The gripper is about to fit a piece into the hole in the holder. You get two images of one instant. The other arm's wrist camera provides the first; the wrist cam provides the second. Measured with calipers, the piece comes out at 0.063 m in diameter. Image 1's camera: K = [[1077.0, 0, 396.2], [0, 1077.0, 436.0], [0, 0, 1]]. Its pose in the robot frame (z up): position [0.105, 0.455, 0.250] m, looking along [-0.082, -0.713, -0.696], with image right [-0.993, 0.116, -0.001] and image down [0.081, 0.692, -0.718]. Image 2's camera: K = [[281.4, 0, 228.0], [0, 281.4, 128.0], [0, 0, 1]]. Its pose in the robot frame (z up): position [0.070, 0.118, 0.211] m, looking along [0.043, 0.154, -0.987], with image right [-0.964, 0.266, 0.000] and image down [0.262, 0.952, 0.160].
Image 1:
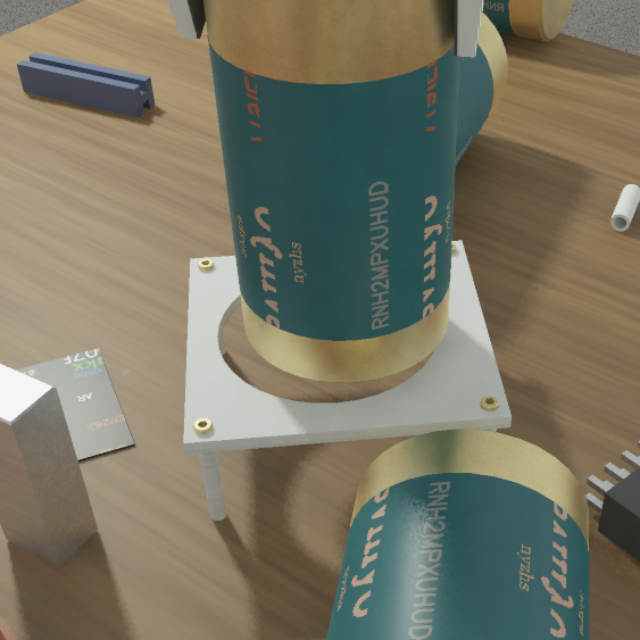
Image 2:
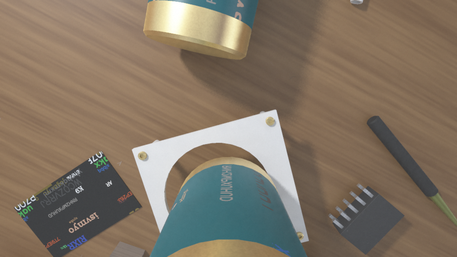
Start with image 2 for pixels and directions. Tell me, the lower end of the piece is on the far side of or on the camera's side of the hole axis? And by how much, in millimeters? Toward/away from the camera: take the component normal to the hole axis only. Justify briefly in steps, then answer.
Image 2: leading end at (228, 204), hole at (218, 195)
Image 1: leading end at (346, 320), hole at (328, 328)
Let g be the gap along the axis, d the offset away from image 2's camera, and s the offset to the right in image 2
s ≈ 6.8 mm
In image 2 it looks 5.0 mm out along the axis: 0.39 g + 0.92 d - 0.04 s = 5.0
In image 1 it looks 2.3 mm out along the axis: 0.78 g - 0.6 d - 0.17 s = 2.3
Solving: g = 6.7 mm, d = 2.9 mm
=> Far side, 2.9 mm

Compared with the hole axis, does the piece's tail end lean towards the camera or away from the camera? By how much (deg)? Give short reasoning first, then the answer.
If it were straight, the piece would be seen about 24° from end-on
It's seen about 24° from end-on
Its tail end leans 24 - 24 = 0°
=> 0°

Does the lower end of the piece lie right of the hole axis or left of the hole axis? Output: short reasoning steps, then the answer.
Leading end at (228, 204), hole at (218, 195)
Gap along the axis ≈ 6.7 mm
Pushed straight in, it lands at (228, 200)
Its miss has a component of 10.5 px right
Scale that way ≈ 1.54 px/mm
Offset = 10.5 / 1.54 = 6.8 mm
=> Right
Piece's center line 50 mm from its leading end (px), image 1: (340, 177)
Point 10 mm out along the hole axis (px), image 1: (327, 303)
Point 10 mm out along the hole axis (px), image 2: (217, 201)
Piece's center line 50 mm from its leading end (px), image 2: (228, 251)
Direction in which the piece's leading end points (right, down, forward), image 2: [0.00, -0.16, 0.99]
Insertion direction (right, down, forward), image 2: [0.00, -0.16, 0.99]
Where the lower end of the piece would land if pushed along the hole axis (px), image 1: (347, 337)

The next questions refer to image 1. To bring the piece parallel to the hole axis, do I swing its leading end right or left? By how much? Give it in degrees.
0°

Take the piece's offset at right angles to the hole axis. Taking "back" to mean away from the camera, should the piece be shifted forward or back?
back

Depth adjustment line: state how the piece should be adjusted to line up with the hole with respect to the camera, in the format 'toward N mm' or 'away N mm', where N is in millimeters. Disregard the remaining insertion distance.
away 4.7 mm
